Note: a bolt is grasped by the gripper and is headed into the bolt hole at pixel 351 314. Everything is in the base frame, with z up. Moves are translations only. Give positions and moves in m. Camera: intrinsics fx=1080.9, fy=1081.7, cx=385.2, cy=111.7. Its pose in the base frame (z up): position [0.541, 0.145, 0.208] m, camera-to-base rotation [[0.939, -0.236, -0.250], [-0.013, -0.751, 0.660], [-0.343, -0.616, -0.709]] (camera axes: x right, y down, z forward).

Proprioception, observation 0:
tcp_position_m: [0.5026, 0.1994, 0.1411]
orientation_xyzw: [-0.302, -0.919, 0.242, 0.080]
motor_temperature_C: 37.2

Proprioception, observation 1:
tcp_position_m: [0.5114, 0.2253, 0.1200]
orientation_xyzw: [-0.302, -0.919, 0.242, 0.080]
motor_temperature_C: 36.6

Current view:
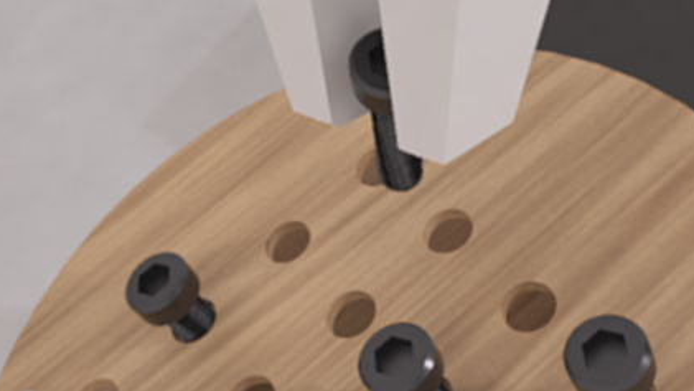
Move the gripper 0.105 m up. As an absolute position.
[0.5114, 0.2253, 0.2250]
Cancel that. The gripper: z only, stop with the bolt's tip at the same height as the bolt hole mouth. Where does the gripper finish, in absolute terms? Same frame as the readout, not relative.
[0.5114, 0.2253, 0.1092]
